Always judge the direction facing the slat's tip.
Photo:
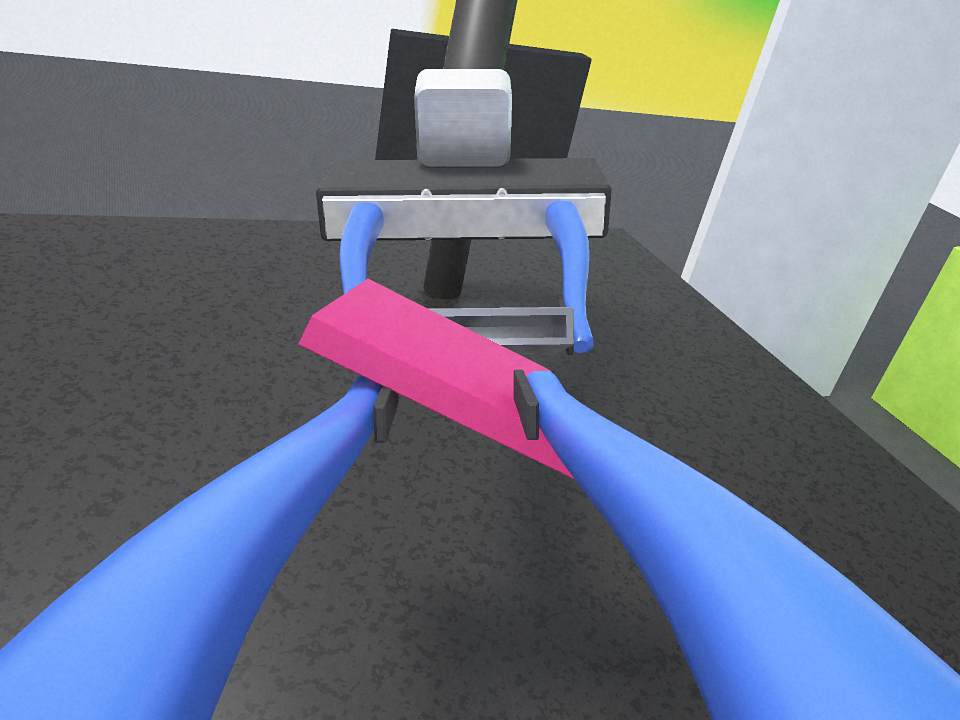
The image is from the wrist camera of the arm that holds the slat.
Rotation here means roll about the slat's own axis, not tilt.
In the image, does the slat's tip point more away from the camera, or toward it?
Away
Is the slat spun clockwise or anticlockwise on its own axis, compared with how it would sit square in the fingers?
Anticlockwise
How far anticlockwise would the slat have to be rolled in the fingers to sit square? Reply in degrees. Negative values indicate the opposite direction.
-28
